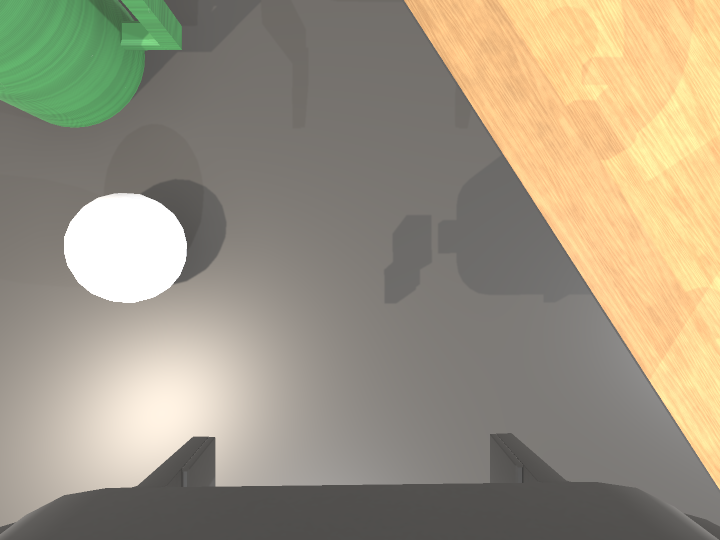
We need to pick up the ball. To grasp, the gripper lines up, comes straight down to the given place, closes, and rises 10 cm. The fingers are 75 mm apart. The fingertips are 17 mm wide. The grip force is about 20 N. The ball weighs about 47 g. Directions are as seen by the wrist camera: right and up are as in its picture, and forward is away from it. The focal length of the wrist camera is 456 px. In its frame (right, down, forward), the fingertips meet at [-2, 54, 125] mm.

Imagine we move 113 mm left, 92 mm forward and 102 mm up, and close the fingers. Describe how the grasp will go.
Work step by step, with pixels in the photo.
Open fingertips: [38, 168] and [197, 168]
Their height above the table: 33 mm
Way in: clear.
Between the pads: nothing. They close 3 mm to the side of it.
Answer: The fingers miss it, and close on air.

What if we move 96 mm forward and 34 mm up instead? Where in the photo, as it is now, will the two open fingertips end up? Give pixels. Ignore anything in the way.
[278, 312] and [433, 311]

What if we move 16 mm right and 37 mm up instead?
[274, 332] and [547, 330]
